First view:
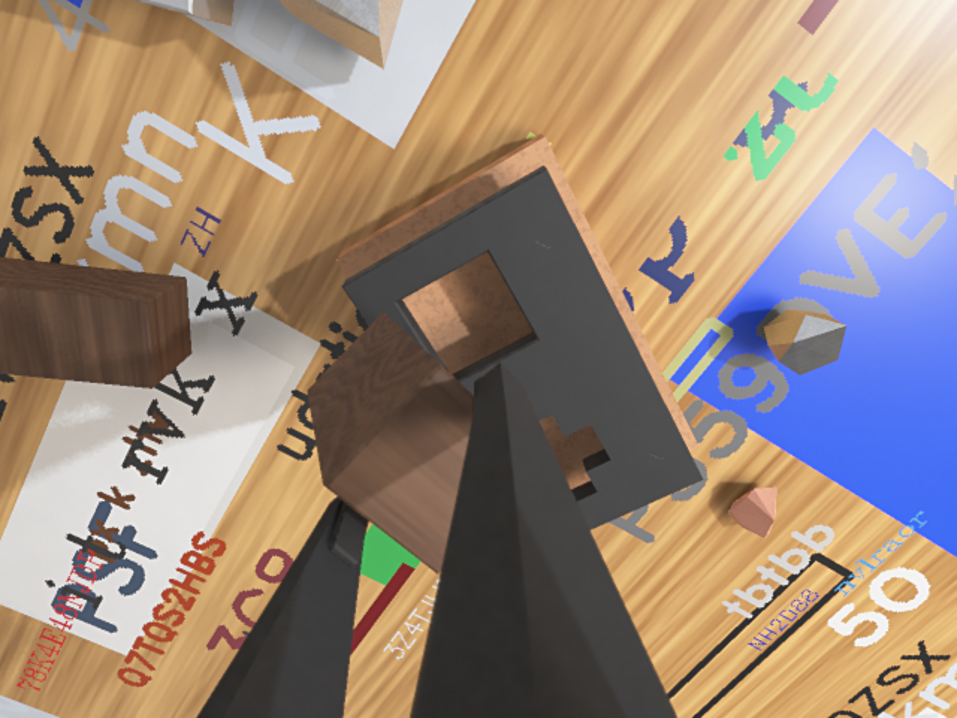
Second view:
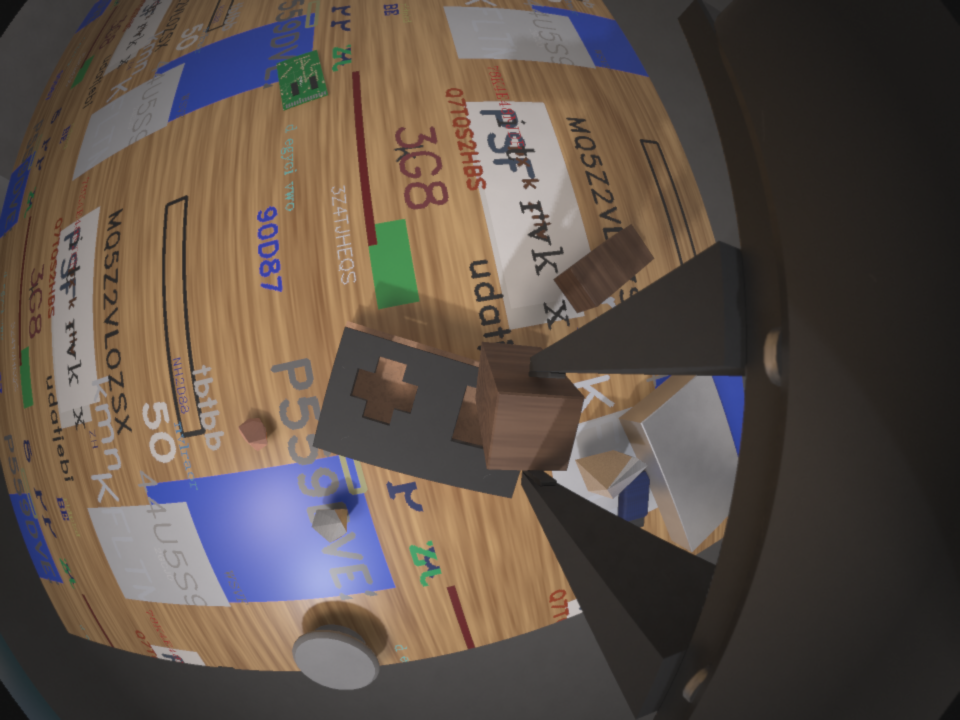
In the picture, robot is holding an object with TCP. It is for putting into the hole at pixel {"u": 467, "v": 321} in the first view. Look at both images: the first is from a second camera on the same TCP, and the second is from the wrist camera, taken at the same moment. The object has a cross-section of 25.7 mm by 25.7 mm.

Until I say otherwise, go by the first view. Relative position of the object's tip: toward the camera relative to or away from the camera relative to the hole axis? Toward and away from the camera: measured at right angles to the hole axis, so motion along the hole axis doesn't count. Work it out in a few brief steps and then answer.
The first view: tip at (383,385), hole at (467,321)
The second view: tip at (507,372), hole at (486,420)
Let g be the gap along the axis, d the offset away from the first view's camera, and s the offset to the right in the first view
s ≈ -17.6 mm
In the first view it looks 16.4 mm out along the axis: 0.33 g + 0.93 d + 0.16 s = 16.4
In the second view it looks -3.7 mm out along the axis: 0.25 g - 0.89 d - 0.39 s = -3.7
Solving: g = 13.8 mm, d = 15.8 mm
Final answer: Away
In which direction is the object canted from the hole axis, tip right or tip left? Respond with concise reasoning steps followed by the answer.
Tip at (383,385)
50 mm back along its center line: (430,460)
If it were straight, that would be at (343,510)
The difference has a component of 76.6 px right
At about 5.91 px/mm, that's 76.6 / 5.91 = 13.0 mm
Its tail end leans asin(13.0 / 50) = 15° that way, so its tip points left
Final answer: Left
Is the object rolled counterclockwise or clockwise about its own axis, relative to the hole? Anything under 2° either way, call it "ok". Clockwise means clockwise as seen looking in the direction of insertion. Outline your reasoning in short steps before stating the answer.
Across its tip, its midline runs from (348,421) to (418,349)
Matched to the hole, that would run from (341,414) to (425,357)
So it's rolled about 13° counterclockwise
Final answer: Counterclockwise
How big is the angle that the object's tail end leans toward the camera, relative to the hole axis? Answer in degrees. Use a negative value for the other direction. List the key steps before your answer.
Tip at (383,385)
50 mm back along its center line: (430,460)
If it were straight, that would be at (343,510)
The difference has a component of 54.0 px toward the camera
At about 4.94 px/mm, that's 54.0 / 4.94 = 10.9 mm
Its tail end leans asin(10.9 / 50) = 13° that way, so its tip points away from the camera
Final answer: 13
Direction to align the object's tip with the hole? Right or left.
Right
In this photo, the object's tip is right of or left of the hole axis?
Left
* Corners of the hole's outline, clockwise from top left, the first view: (396,303), (487,252), (537,339), (449,385)
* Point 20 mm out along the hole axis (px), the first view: (466,350)
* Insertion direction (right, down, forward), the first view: [0.00, -0.39, 0.92]
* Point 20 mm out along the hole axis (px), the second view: (496,426)
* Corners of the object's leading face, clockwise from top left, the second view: (482,342), (539,347), (530,400), (476,396)
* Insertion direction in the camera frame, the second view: [-0.20, 0.03, 0.98]
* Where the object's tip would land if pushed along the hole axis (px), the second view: (500,372)
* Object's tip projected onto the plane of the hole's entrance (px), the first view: (390,363)
